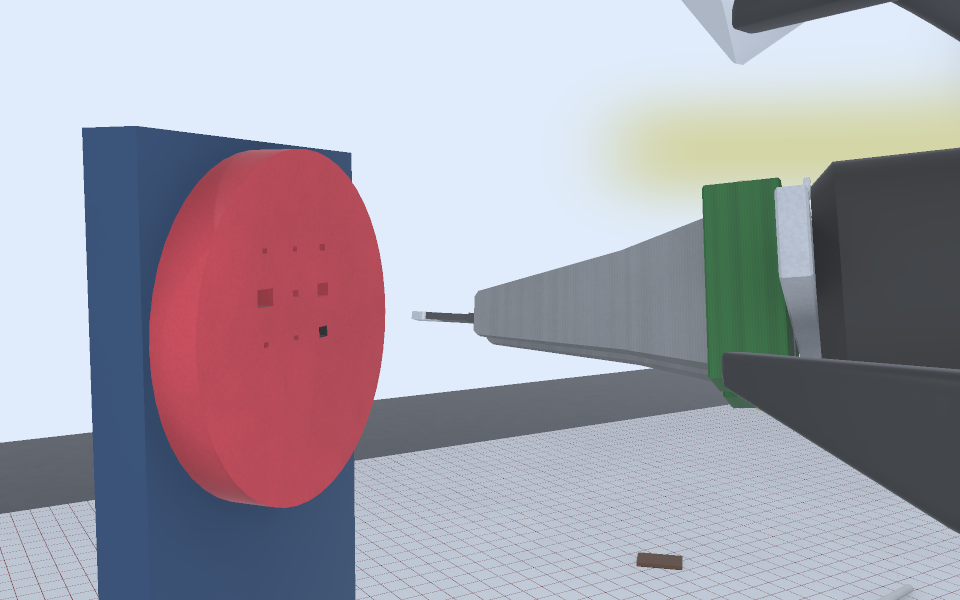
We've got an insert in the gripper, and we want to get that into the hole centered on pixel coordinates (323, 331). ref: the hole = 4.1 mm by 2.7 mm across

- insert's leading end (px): [415, 315]
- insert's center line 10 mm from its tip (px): [446, 317]
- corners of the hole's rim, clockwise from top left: [319, 327], [326, 326], [327, 335], [319, 337]
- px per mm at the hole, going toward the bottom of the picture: 3.6
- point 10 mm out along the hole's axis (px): [355, 333]
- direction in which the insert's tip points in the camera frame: [-0.88, -0.04, 0.47]
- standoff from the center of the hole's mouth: 26.5 mm
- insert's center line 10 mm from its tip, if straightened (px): [448, 317]
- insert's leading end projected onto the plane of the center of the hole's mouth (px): [329, 311]
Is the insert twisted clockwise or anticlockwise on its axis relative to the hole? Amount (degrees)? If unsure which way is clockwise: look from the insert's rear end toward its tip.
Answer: Hard to tell from this view: probably between 38° clockwise and 3° clockwise. I'd look again from closer, or from another side.
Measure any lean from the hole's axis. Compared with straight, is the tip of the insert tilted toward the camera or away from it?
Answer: The tip is tilted 7° away from the camera.
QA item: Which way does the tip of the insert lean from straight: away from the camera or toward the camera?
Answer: The tip leans 7° away from the camera.
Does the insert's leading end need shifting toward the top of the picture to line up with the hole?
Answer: no
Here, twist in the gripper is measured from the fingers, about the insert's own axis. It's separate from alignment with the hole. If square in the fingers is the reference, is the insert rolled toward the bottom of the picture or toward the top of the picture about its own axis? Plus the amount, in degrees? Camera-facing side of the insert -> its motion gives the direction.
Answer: Hard to tell from this view: somewhere between 1° down and 37° down. A closer look or another angle would help.
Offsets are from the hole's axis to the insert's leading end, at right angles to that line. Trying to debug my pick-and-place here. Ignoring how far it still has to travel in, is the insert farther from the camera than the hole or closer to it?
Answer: Farther
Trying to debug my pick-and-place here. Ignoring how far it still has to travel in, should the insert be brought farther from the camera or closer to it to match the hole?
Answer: Closer
